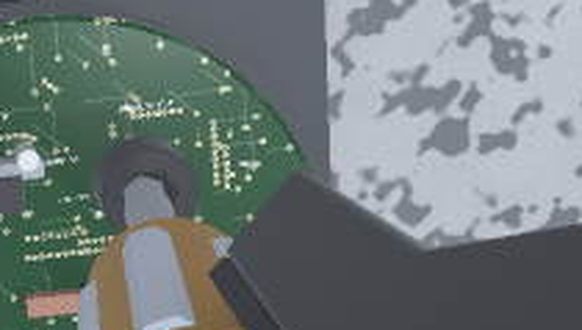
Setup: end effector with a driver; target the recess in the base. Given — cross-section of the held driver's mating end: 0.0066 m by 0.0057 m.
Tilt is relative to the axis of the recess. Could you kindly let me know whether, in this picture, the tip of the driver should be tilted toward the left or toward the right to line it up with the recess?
The tip should be tilted toward the left.
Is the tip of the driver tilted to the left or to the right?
The tip is tilted to the right.
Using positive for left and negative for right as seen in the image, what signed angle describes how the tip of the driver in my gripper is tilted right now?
-8.1°
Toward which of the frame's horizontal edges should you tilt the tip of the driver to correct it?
Toward the top edge
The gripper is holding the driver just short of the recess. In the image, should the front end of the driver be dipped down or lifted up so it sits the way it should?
up
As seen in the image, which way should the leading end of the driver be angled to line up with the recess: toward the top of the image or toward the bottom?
top
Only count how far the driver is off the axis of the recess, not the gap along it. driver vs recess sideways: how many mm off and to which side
1.4 mm, left
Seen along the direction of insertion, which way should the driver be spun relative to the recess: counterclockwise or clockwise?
It should be spun counterclockwise.
